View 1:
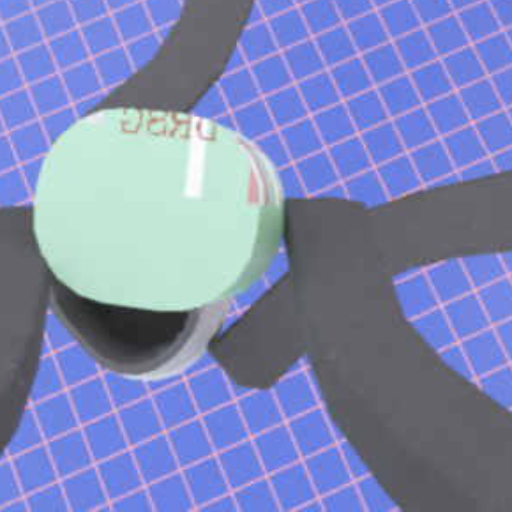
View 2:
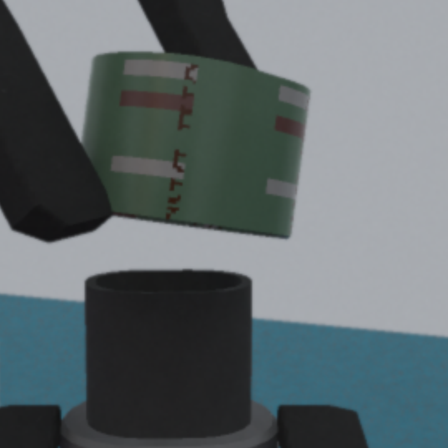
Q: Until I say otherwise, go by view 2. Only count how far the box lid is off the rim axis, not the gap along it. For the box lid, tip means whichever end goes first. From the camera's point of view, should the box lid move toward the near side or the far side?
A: Toward the far side.
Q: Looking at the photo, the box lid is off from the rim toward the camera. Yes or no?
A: Yes
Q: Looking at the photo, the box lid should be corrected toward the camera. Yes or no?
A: No
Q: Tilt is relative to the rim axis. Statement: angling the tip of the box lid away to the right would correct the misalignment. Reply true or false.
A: true
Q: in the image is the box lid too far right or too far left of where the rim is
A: too far right
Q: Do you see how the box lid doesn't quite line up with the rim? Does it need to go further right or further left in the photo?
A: It needs to go further left.
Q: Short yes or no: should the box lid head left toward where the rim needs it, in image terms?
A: Yes
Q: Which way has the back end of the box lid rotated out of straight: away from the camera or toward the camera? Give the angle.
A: Away from the camera, 7°
